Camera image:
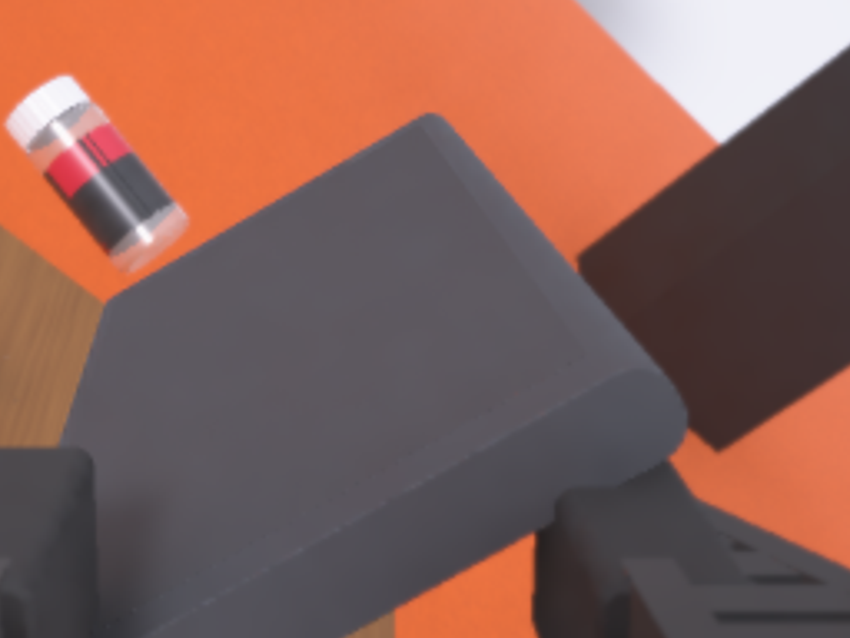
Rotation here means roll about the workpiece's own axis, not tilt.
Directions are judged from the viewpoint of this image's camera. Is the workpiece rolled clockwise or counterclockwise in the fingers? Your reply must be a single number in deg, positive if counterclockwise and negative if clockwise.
30
